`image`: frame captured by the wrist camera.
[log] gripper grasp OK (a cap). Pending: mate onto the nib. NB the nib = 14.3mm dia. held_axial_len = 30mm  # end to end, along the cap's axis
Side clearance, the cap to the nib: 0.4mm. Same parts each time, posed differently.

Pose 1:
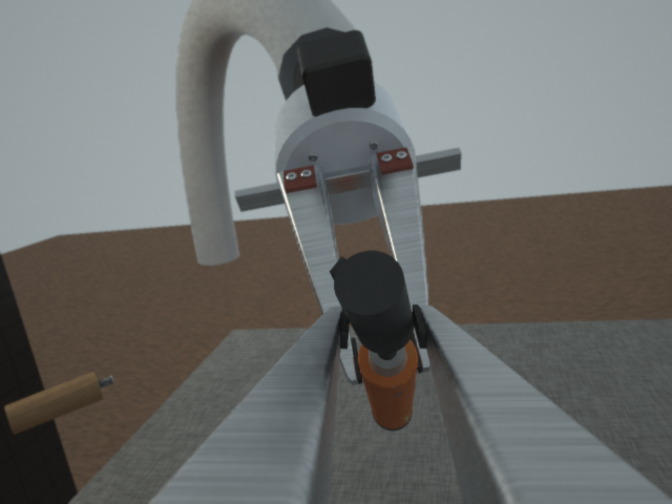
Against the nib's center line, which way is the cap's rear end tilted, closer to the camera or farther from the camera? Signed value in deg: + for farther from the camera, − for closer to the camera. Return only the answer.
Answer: +1.4
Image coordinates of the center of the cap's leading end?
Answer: (384, 325)
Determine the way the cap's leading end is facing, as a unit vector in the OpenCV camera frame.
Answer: [0.21, 0.49, 0.85]

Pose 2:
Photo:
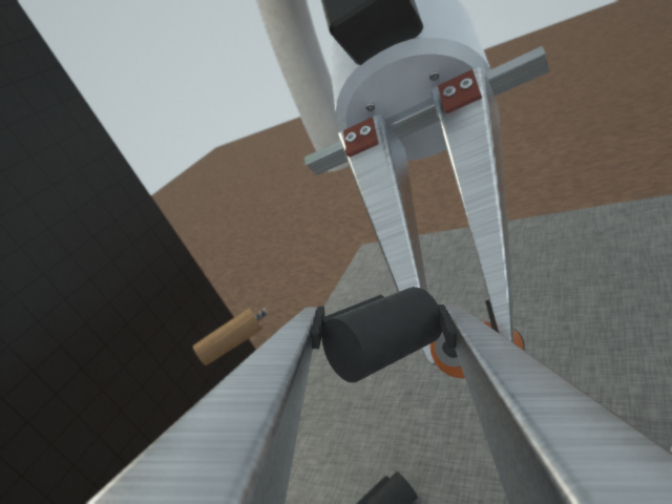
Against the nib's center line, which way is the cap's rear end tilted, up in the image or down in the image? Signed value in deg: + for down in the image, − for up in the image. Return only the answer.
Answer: +19.6
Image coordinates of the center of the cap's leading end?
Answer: (420, 314)
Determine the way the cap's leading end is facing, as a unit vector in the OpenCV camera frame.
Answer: [0.77, -0.22, 0.60]

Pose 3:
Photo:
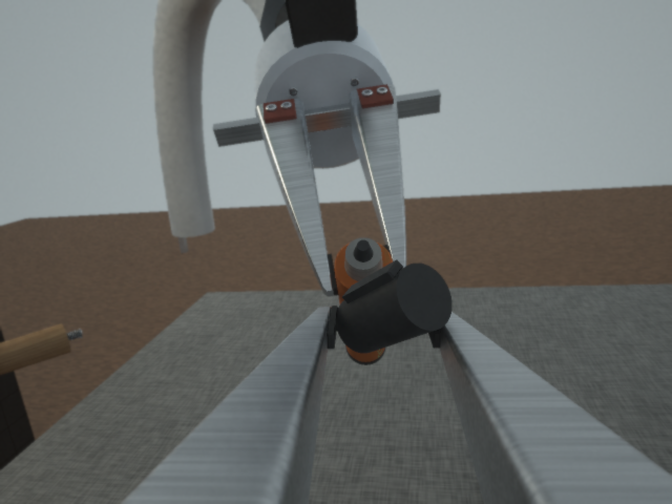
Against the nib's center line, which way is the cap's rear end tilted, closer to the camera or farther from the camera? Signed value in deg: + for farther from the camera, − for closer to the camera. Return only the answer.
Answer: -4.7
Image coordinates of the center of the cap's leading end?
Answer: (360, 324)
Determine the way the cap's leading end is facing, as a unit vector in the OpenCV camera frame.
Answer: [-0.49, 0.36, 0.79]

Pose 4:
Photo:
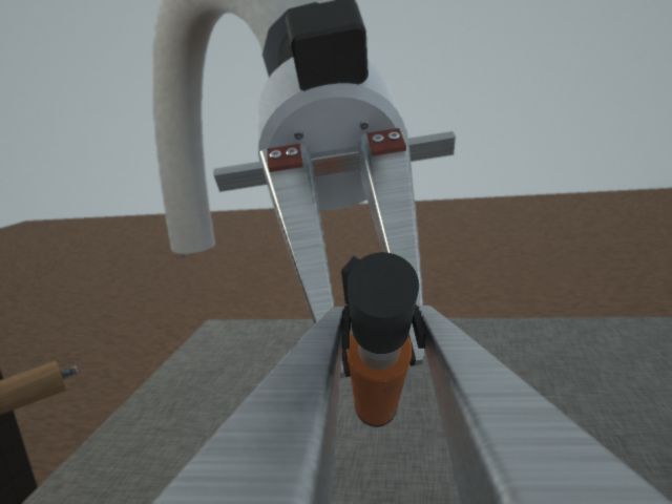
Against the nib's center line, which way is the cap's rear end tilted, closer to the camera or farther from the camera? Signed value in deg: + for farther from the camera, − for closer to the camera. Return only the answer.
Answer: 0.0
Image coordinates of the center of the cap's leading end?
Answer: (380, 325)
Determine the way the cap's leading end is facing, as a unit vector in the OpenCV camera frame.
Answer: [0.06, 0.47, 0.88]
